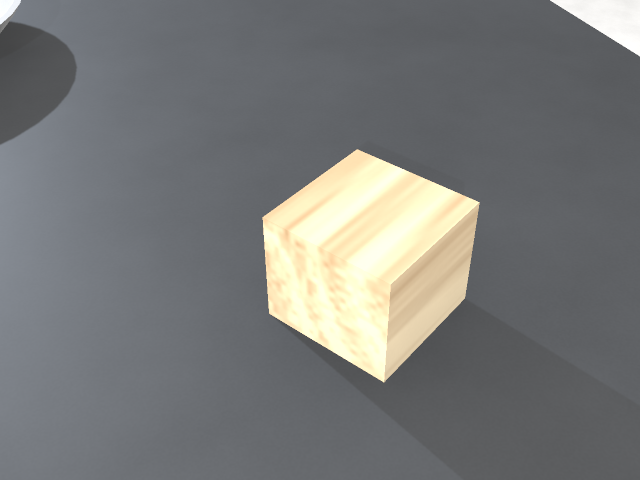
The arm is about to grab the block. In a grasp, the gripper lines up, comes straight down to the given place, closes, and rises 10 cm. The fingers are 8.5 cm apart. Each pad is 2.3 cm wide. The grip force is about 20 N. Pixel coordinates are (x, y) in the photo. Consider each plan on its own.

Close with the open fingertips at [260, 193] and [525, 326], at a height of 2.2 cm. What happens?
It's held firmly, and lifts cleanly.

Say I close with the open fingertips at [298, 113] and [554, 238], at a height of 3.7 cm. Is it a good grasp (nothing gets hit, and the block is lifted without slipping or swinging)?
No

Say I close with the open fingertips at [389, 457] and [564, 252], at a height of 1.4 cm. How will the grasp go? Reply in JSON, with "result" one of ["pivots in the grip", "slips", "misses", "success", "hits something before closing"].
{"result": "misses"}
